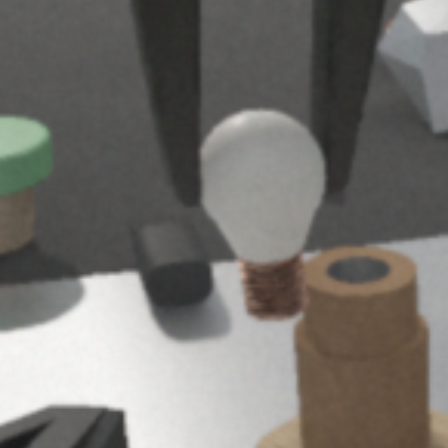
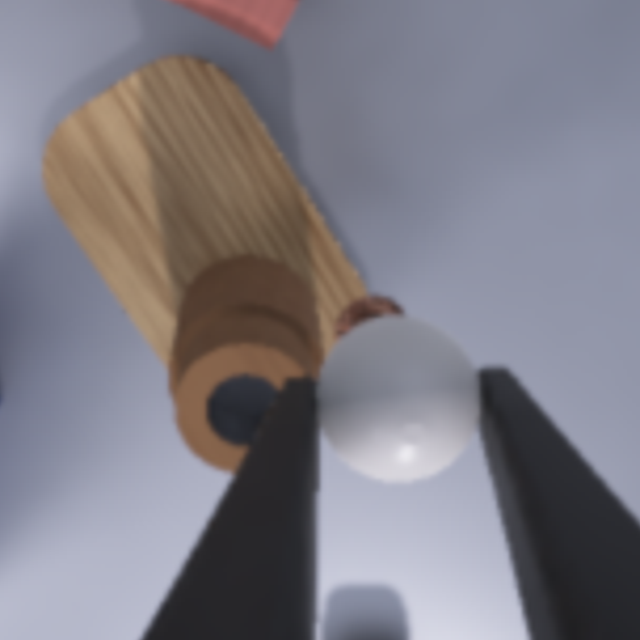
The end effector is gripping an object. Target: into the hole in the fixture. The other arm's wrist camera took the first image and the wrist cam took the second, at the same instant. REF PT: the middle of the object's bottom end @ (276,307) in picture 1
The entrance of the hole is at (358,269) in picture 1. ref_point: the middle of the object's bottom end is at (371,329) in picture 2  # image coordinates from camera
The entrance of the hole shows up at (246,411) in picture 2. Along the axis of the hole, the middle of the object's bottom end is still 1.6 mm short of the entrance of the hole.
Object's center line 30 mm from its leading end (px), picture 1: (258,152)
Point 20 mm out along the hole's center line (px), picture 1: (355,174)
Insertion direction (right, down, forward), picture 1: [-0.01, 0.97, 0.26]
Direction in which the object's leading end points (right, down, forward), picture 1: [0.05, 0.96, 0.28]
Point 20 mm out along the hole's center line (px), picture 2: (244,469)
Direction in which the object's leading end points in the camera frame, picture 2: [-0.12, -0.29, 0.95]
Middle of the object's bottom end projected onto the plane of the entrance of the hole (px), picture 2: (370,326)
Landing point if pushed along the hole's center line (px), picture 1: (277,315)
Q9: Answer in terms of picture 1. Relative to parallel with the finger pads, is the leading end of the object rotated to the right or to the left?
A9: Right
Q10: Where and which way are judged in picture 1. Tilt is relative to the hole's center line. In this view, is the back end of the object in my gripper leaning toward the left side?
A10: Yes
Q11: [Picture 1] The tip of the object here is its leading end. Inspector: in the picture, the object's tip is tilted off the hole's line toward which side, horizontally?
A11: Right
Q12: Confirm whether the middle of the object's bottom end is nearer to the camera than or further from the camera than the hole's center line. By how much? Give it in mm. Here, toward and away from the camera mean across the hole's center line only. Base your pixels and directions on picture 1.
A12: Nearer, 18.7 mm
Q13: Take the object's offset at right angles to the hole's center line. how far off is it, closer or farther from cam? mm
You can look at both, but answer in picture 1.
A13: closer, 18.7 mm
